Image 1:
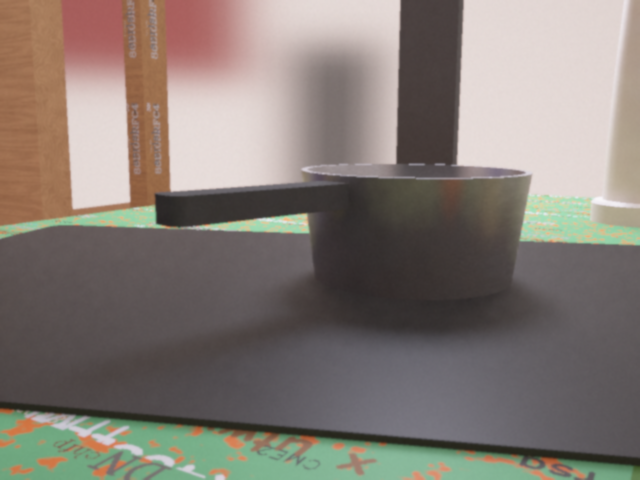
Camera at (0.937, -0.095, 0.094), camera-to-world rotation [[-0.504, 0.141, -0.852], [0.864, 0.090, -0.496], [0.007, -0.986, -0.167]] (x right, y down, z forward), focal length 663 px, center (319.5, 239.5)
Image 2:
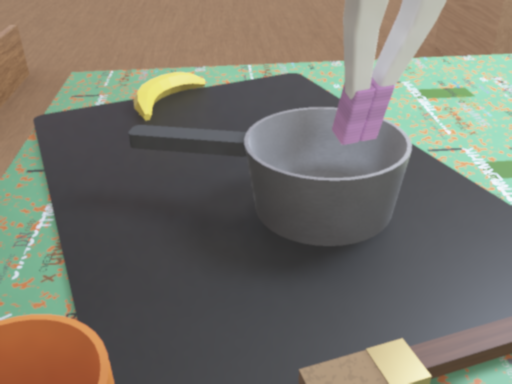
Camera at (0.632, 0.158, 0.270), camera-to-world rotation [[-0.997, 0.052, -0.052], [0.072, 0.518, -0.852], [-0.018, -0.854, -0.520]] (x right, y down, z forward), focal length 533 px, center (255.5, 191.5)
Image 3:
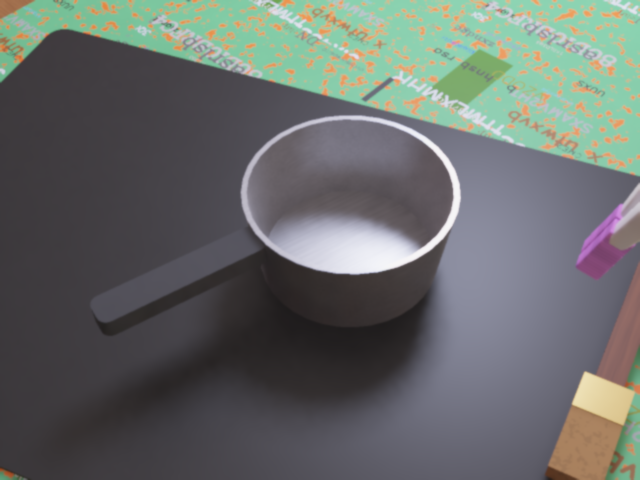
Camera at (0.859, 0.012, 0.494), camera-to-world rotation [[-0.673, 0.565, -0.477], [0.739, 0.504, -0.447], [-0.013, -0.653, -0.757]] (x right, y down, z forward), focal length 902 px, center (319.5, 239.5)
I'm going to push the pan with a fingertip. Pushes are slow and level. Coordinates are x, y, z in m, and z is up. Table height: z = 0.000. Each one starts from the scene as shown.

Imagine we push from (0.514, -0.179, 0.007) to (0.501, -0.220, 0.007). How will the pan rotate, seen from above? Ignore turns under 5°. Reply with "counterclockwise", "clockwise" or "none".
counterclockwise

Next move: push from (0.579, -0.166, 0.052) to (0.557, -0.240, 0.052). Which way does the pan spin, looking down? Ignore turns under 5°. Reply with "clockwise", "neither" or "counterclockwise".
neither

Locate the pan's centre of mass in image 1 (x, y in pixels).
(406, 236)

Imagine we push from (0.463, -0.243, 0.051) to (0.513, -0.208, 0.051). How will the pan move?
It slides, and turns clockwise by about 30° (seen from above).

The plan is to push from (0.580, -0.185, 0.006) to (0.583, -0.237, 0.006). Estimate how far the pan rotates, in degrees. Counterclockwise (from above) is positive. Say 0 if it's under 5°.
-15

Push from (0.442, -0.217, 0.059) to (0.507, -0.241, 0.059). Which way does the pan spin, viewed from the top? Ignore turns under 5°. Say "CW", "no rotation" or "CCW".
no rotation

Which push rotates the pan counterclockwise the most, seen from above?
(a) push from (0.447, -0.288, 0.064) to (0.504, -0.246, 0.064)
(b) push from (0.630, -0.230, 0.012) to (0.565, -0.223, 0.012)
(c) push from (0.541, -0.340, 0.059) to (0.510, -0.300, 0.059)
(b)
